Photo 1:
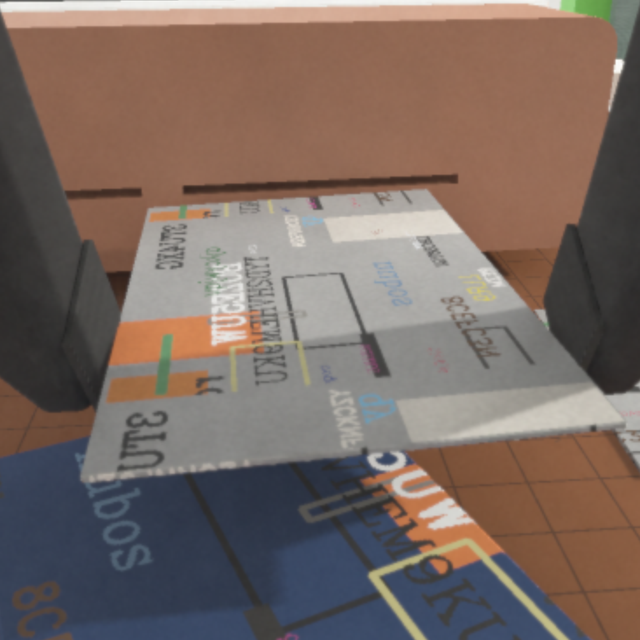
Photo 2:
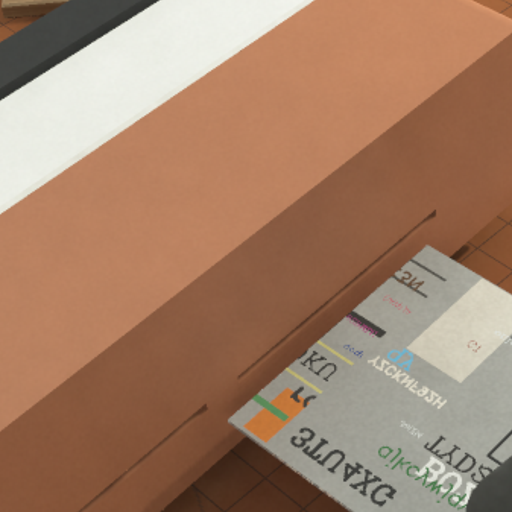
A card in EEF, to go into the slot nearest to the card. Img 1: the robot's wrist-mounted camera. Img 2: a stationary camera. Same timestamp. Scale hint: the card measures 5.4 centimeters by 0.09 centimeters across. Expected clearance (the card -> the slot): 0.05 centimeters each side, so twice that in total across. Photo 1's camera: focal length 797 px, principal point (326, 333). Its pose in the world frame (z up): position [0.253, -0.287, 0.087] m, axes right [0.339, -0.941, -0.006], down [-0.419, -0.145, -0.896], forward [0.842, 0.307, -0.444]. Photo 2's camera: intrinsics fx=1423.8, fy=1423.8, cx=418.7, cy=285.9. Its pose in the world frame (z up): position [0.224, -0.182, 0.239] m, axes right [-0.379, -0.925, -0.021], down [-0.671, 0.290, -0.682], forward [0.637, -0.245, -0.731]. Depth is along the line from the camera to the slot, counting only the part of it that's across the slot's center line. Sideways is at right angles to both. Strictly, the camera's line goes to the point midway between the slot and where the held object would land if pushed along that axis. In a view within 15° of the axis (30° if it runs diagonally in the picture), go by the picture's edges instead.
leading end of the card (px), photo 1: (289, 200)
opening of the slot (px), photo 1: (323, 184)
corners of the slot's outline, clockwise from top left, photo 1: (184, 185), (456, 174), (455, 183), (185, 195)
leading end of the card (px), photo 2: (332, 329)
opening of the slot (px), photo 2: (342, 291)
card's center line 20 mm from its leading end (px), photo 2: (414, 382)
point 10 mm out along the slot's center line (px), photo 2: (382, 316)
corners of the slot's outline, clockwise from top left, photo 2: (239, 375), (434, 210), (434, 217), (240, 381)
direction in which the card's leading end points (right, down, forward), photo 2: [-0.76, -0.46, 0.46]
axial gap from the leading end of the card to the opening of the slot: 4 mm
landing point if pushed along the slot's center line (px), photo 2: (317, 319)
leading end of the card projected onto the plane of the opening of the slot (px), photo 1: (288, 195)
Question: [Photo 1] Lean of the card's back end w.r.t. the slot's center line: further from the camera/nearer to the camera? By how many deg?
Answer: 0°
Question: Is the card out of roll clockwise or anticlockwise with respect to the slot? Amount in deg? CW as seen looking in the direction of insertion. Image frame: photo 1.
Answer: anticlockwise, 1°
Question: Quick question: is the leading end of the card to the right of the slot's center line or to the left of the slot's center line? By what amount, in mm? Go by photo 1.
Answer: left, 7 mm
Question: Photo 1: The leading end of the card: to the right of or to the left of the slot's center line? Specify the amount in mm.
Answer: left, 7 mm
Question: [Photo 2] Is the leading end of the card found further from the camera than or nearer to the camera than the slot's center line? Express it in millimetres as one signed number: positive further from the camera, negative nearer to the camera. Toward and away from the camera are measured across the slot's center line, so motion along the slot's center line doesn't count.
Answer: -2
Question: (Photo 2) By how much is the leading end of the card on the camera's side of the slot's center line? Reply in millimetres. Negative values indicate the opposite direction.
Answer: 2
